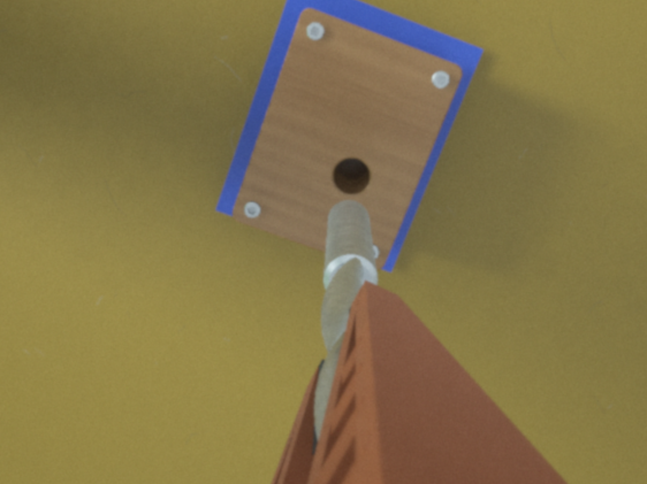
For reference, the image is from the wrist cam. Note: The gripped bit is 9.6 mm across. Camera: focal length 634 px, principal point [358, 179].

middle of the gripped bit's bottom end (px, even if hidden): [348, 218]
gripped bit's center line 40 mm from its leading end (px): [350, 288]
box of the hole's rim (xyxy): [332, 158, 370, 194]
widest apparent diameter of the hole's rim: 37 px
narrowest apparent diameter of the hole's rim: 36 px
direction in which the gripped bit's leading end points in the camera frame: [-0.02, -0.24, 0.97]
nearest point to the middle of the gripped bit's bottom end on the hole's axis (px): [350, 213]
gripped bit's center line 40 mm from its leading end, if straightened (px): [346, 285]
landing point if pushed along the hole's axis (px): [349, 180]
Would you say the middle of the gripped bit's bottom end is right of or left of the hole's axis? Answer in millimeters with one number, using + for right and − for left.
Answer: -0.5
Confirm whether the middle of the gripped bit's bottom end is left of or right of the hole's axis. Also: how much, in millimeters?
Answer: left, 0.5 mm
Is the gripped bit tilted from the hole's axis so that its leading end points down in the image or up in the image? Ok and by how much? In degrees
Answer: up, 1°
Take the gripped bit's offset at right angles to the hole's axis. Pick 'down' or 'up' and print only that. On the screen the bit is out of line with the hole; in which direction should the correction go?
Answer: up
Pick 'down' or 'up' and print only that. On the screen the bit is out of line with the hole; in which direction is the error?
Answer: down
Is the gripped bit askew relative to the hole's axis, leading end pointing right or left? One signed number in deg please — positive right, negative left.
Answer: -1
